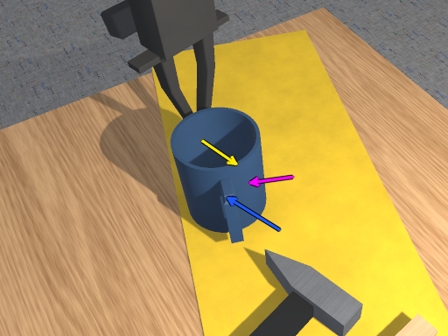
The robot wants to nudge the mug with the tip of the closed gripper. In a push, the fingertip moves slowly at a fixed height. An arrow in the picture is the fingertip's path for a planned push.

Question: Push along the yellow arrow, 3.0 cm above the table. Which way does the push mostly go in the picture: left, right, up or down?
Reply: right

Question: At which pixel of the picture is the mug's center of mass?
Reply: (223, 180)

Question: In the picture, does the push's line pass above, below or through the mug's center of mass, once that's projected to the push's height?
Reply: Above it

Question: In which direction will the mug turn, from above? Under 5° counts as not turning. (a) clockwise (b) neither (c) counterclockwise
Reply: a
